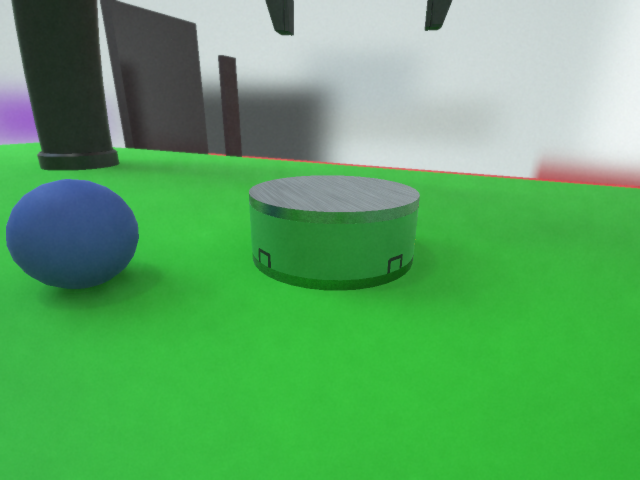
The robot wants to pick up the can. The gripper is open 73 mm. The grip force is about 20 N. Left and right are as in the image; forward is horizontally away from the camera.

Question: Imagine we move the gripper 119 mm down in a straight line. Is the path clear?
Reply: No.
